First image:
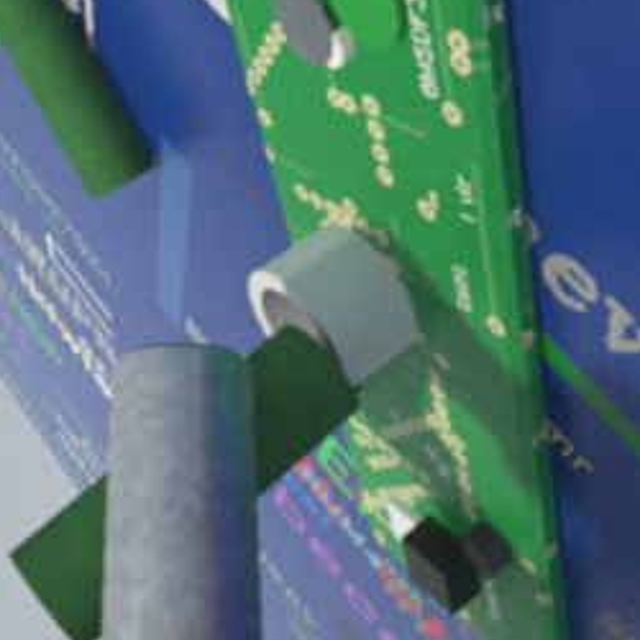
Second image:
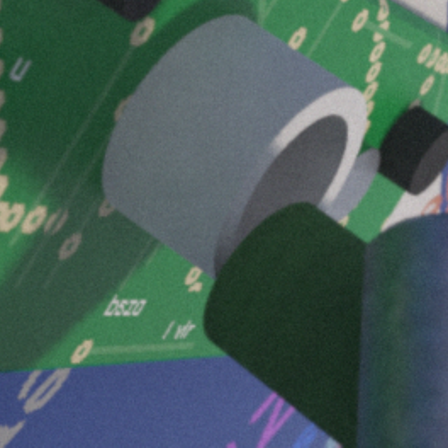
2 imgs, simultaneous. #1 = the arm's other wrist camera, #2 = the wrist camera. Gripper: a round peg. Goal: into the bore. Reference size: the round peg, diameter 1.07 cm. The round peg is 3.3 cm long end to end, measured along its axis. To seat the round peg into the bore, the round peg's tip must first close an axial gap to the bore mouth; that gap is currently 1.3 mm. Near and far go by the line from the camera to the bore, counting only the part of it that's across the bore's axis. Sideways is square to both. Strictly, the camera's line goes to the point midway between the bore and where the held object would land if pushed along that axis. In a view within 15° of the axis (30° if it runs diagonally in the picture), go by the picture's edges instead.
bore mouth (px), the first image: x=295, y=335
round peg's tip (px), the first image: x=320, y=367
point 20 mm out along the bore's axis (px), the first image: x=132, y=451
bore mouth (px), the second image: x=293, y=188
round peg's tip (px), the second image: x=264, y=273
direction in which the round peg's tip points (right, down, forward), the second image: [-0.78, -0.48, 0.40]
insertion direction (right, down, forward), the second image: [-0.81, -0.50, 0.30]
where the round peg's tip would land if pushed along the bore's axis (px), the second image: x=249, y=262
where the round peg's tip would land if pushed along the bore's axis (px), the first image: x=330, y=359
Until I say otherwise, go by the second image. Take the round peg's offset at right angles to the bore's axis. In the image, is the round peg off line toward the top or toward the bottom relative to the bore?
Toward the bottom
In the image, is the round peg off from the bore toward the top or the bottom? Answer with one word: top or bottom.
bottom
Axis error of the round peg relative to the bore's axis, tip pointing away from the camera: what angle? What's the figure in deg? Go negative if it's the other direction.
6
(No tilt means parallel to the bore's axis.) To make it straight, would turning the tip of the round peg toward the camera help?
Yes
